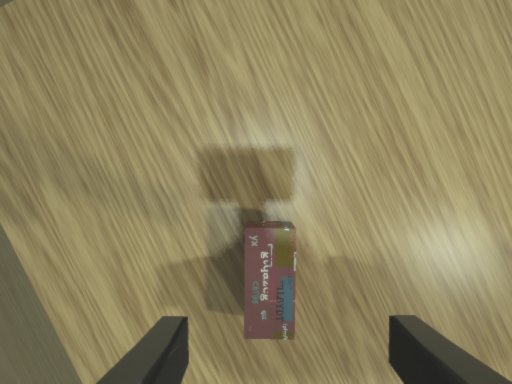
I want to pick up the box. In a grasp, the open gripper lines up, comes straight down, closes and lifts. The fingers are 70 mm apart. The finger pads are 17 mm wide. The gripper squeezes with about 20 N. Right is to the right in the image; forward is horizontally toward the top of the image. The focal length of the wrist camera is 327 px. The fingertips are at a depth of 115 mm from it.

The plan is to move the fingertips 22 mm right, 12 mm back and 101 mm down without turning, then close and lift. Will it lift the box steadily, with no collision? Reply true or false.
false
